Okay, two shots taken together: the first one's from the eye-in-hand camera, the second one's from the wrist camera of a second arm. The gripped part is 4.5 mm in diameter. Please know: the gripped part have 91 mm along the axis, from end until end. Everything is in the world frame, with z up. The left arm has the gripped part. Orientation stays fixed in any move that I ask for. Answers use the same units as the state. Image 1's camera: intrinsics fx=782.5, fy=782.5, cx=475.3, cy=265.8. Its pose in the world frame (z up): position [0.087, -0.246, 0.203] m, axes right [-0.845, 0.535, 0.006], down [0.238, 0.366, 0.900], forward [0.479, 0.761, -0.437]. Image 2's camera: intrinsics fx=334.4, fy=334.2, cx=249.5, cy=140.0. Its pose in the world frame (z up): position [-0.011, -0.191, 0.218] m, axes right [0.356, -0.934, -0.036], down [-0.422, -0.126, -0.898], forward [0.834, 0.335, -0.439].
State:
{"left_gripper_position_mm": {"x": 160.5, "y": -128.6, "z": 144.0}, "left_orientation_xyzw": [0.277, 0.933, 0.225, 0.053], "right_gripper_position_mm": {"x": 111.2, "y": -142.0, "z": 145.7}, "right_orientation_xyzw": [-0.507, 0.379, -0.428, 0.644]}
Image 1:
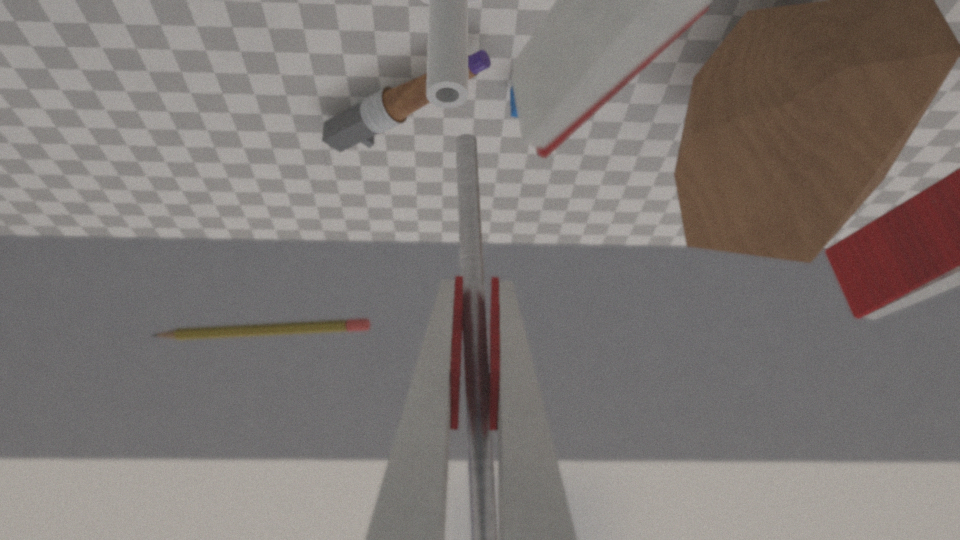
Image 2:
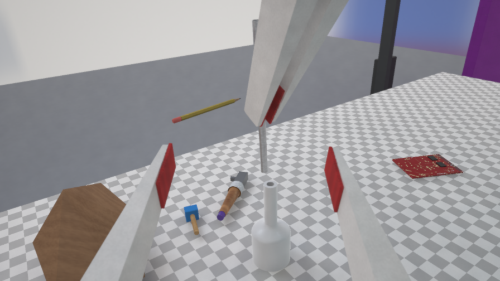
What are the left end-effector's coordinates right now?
{"x": 160.5, "y": -128.6, "z": 144.0}
